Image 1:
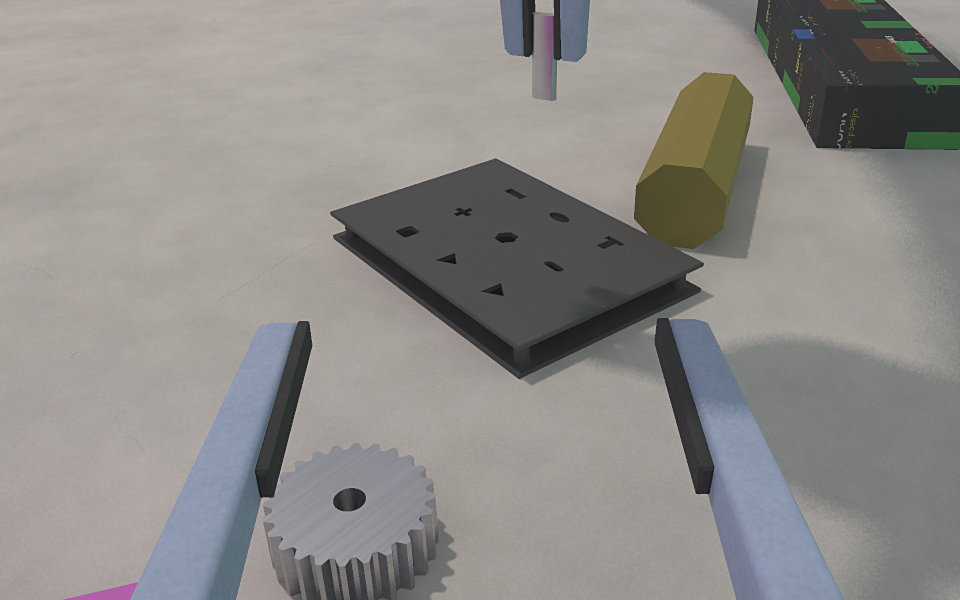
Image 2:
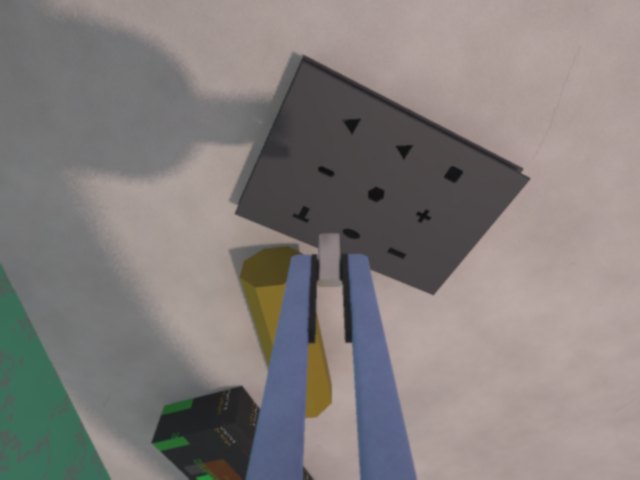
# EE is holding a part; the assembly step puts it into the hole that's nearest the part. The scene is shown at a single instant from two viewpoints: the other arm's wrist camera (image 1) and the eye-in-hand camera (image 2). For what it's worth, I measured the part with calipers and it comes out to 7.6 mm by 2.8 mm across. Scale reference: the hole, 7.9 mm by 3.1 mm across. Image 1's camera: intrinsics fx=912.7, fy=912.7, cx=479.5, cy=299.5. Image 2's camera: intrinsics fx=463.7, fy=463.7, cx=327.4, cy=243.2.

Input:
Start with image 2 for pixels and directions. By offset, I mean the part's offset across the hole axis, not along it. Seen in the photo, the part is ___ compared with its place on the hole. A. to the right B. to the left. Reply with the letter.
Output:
A

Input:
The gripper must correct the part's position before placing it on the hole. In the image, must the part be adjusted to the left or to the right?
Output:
To the left

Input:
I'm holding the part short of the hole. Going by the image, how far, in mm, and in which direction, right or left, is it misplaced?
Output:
2.1 mm, right

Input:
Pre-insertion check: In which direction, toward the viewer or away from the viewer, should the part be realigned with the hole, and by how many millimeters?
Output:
Away from the viewer, 4.4 mm

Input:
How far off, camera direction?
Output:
4.4 mm too close to the camera.

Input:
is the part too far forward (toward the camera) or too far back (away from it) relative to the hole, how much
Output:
too far forward, 4.4 mm

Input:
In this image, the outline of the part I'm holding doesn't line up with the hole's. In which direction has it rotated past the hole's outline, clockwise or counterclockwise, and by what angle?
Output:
Counterclockwise, 27°.

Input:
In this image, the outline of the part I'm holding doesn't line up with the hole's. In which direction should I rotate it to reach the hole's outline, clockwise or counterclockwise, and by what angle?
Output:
Clockwise, 27°.
